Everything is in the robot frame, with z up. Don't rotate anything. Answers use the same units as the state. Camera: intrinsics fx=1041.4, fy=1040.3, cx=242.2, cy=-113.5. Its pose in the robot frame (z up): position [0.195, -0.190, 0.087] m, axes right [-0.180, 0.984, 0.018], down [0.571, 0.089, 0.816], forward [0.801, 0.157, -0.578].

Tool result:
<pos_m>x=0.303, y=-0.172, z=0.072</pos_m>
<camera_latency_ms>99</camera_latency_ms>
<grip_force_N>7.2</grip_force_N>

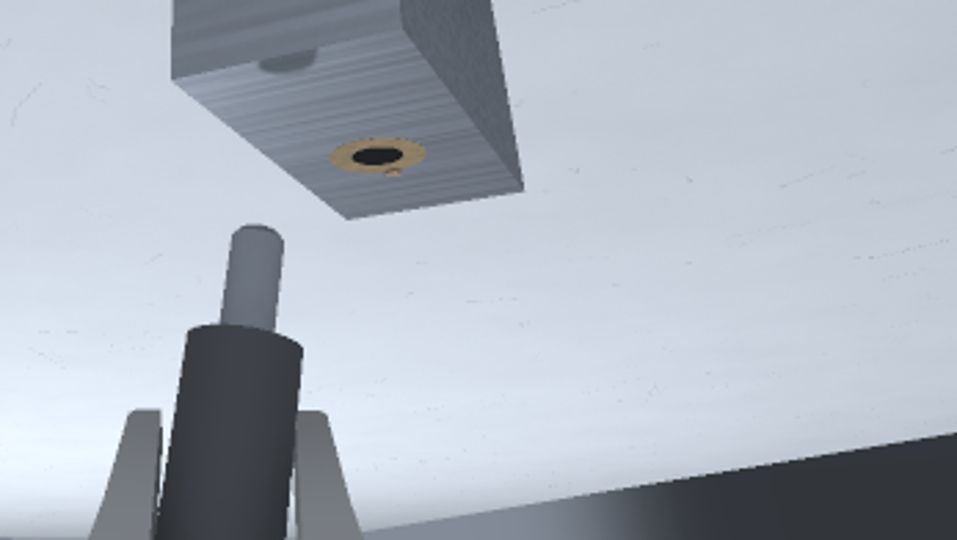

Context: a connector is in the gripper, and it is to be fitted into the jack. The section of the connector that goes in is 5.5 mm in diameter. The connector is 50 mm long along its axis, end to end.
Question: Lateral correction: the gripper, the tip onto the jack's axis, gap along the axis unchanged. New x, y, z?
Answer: x=0.315, y=-0.155, z=0.072
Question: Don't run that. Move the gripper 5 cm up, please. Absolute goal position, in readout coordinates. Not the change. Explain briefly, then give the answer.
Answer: Now at x=0.303, y=-0.172, z=0.072
Move by x=0.000, y=0.000, z=0.050
x: 0.303 + 0.000 = 0.303
y: -0.172 + 0.000 = -0.172
z: 0.072 + 0.050 = 0.122
=> x=0.303, y=-0.172, z=0.122
